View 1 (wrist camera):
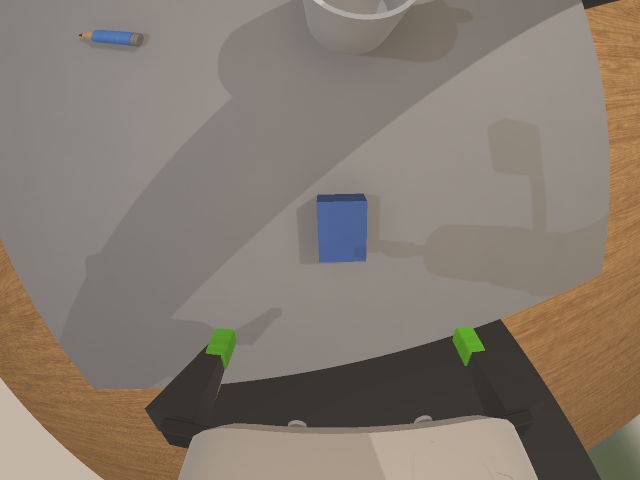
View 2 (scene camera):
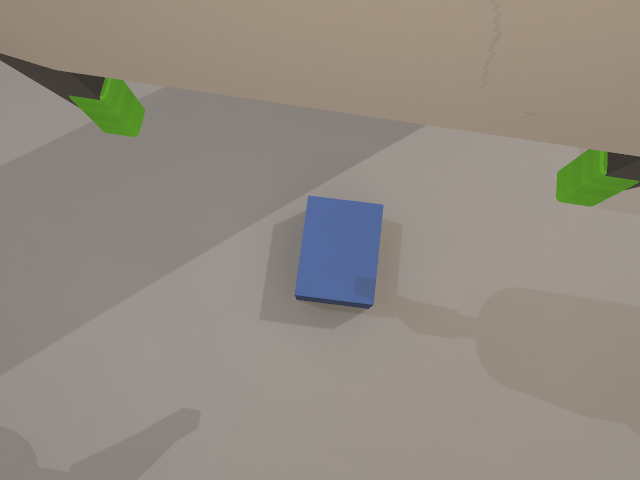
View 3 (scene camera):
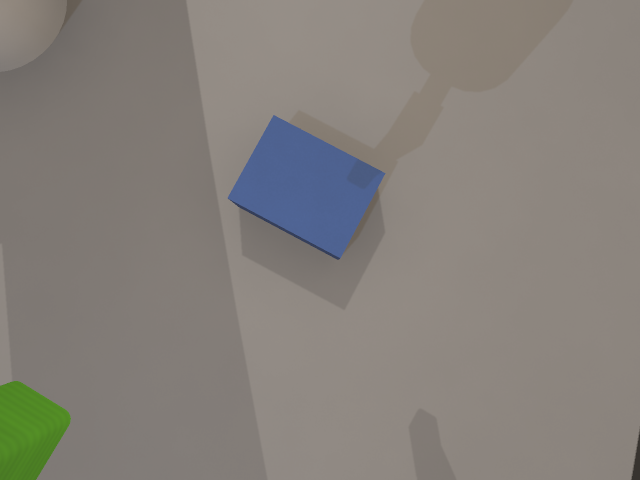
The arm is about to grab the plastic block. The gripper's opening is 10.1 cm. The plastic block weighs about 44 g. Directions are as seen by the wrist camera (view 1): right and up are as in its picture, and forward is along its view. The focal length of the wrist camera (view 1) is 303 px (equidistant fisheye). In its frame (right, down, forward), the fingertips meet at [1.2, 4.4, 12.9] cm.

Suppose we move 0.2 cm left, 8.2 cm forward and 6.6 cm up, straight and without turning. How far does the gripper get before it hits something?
All the way

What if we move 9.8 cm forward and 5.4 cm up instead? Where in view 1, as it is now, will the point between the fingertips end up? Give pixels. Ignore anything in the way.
[336, 227]

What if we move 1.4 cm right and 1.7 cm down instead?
[375, 373]

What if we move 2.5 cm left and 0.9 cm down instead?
[290, 358]

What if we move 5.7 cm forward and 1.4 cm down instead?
[339, 330]
